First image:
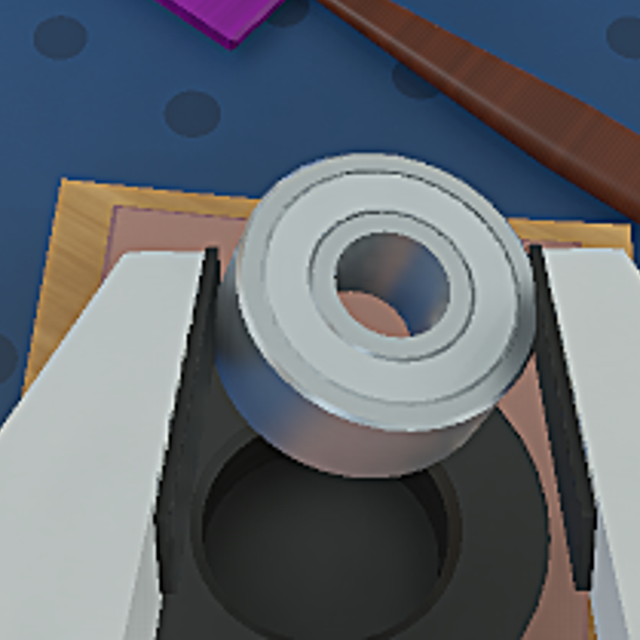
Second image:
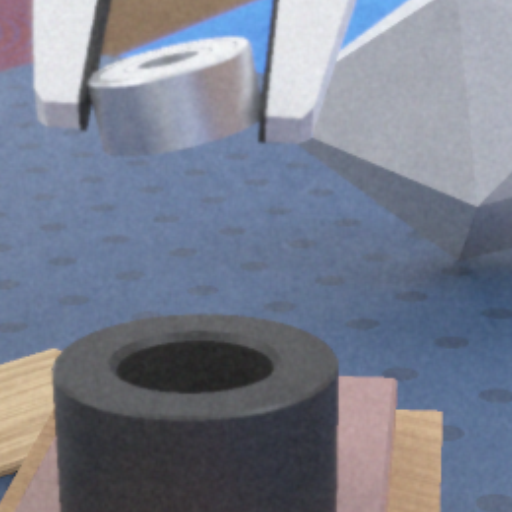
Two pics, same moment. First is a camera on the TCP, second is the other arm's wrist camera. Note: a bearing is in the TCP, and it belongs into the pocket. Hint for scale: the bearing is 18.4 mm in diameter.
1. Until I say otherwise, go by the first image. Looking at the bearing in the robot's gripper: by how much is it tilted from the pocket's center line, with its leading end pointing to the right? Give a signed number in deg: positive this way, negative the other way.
-11

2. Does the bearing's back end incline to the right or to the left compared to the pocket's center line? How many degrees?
11° right

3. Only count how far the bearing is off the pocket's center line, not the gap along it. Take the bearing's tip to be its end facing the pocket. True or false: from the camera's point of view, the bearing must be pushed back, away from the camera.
False
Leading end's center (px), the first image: x=357, y=341
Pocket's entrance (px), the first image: x=326, y=524
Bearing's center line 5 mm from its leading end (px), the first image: x=378, y=306
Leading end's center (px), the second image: x=183, y=131
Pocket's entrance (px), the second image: x=194, y=360
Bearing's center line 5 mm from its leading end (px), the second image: x=173, y=86
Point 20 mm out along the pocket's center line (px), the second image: x=190, y=197
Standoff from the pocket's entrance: 28.2 mm
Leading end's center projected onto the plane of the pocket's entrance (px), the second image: x=189, y=367
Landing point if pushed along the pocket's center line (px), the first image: x=332, y=499

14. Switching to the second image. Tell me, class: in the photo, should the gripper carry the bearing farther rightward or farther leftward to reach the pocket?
It should carry it farther rightward.

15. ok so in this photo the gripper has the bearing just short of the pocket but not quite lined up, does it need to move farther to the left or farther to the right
farther to the right
